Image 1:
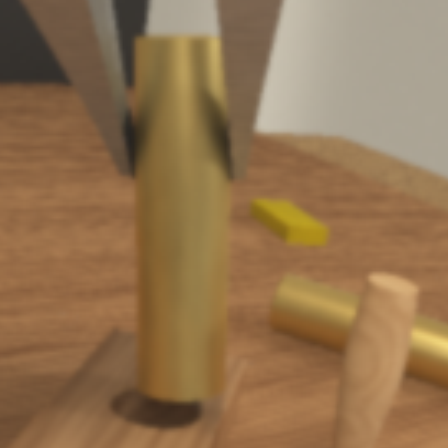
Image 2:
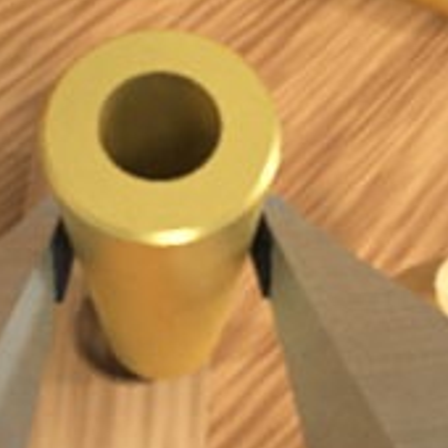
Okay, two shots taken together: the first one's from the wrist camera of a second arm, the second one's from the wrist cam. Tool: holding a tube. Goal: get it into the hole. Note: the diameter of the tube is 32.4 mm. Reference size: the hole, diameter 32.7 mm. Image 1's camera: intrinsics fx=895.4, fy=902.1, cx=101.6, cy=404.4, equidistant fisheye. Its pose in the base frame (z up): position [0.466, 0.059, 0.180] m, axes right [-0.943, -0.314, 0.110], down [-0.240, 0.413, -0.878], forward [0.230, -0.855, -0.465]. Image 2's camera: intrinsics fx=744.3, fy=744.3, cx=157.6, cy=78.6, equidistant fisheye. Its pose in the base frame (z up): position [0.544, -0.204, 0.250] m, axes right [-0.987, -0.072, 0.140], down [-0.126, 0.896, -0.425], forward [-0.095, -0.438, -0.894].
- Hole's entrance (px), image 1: [154, 404]
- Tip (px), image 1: [180, 385]
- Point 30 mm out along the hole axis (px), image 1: [166, 329]
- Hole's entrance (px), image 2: [130, 325]
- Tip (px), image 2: [163, 324]
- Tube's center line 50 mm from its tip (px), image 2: [162, 277]
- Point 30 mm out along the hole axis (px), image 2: [142, 312]
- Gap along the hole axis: 10.2 mm
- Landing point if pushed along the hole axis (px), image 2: [158, 328]
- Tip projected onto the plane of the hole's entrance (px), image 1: [176, 410]

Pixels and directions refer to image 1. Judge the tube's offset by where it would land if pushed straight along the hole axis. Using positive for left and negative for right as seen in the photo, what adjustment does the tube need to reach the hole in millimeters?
+8.2 mm

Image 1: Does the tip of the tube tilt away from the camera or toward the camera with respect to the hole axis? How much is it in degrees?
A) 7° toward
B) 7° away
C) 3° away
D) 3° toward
A

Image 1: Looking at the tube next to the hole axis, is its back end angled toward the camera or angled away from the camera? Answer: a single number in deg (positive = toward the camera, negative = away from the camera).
-7

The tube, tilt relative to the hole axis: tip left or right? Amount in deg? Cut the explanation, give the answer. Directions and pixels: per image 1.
Right, 8°

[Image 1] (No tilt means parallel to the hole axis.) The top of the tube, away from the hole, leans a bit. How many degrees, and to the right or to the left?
8° to the left

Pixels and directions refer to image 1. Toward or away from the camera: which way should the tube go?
Away from the camera

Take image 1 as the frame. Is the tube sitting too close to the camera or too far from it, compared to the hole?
Too close

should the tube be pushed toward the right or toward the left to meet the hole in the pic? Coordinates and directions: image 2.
toward the left

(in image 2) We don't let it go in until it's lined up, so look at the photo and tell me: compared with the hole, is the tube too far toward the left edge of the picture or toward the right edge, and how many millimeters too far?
Toward the right edge, 8.4 mm

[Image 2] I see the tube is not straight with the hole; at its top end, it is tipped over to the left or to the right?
It is tipped to the left.

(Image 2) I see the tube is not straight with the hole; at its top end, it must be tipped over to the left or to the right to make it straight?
It must be tipped to the right.
